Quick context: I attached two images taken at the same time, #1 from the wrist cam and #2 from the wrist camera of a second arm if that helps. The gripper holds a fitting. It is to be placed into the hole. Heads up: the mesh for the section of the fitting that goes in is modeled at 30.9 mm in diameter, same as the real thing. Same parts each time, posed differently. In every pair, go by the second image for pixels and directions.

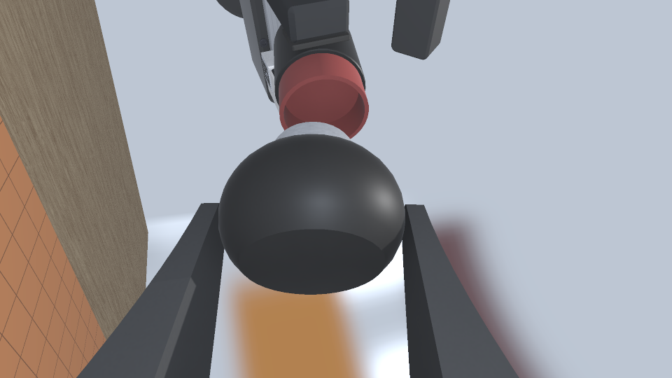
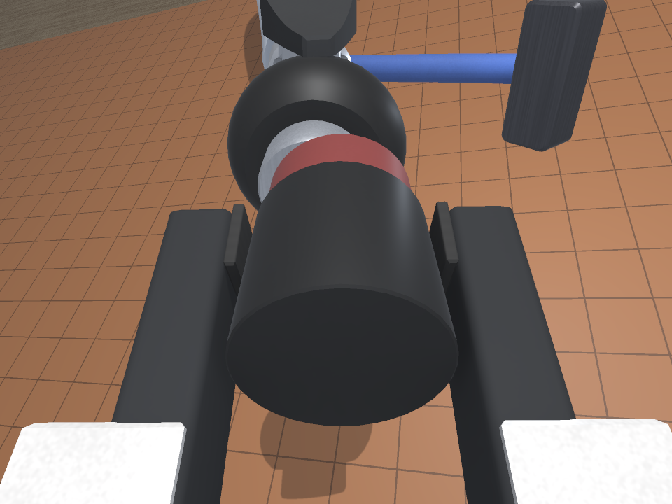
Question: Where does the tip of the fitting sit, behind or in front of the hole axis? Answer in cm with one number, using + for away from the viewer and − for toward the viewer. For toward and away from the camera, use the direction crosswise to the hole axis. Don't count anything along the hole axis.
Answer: 0.61
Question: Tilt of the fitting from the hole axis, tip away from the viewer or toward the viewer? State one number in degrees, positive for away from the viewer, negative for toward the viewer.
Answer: -5
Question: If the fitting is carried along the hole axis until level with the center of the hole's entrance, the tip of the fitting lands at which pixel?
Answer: (311, 218)
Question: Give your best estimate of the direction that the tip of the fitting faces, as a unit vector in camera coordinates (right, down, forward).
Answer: [0.00, 0.58, -0.82]
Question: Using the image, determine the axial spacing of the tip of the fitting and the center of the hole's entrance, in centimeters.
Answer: 1.19

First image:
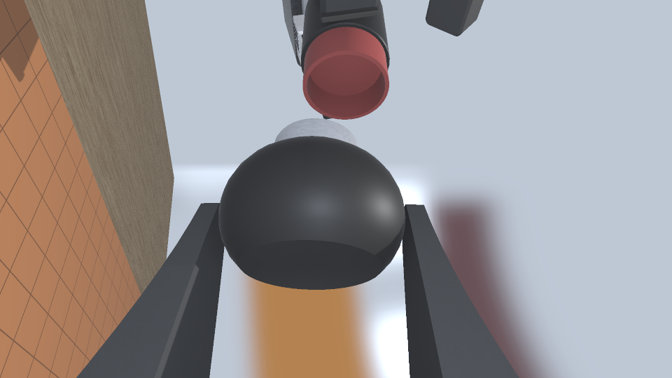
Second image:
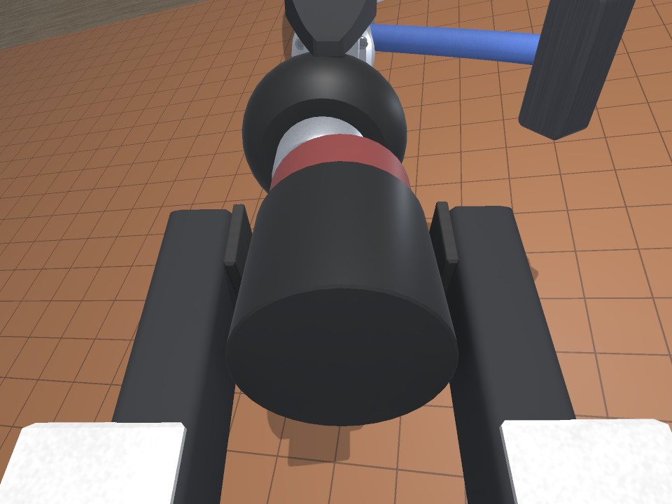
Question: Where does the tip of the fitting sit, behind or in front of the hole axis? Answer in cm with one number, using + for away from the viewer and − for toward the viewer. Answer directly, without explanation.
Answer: 1.12
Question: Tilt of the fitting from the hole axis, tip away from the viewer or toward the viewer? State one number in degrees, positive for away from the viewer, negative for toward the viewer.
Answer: 0
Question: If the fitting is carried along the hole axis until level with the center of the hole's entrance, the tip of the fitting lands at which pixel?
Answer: (319, 234)
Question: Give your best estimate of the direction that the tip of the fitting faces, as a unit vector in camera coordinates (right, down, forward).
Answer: [-0.01, 0.64, -0.77]
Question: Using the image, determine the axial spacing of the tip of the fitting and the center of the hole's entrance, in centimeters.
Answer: 2.52

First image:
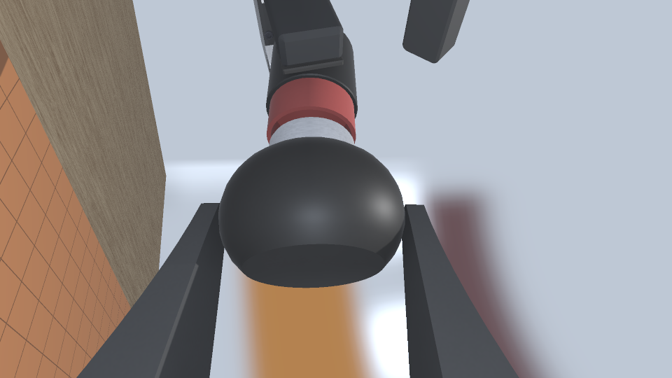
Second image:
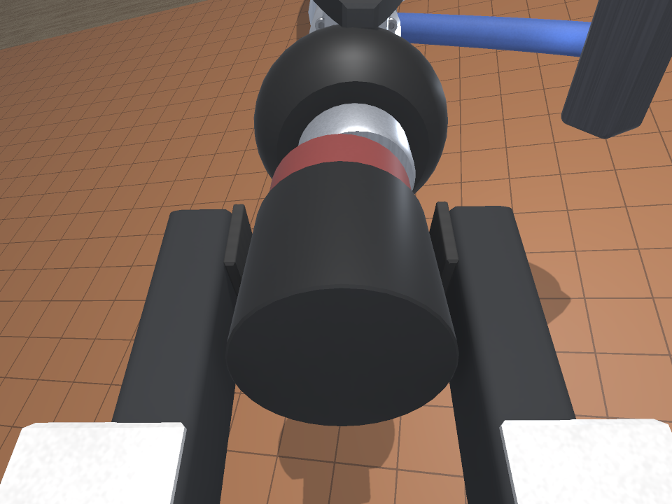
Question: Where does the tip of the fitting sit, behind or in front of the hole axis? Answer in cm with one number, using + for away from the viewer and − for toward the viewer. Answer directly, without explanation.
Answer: -0.03
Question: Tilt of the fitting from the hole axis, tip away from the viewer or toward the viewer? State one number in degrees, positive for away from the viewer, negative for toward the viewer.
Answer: 2
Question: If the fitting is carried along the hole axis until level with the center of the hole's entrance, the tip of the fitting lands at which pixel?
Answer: (356, 197)
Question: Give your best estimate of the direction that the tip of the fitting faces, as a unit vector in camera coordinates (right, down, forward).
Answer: [0.02, 0.67, -0.74]
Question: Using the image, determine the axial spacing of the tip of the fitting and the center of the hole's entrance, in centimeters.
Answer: 0.61
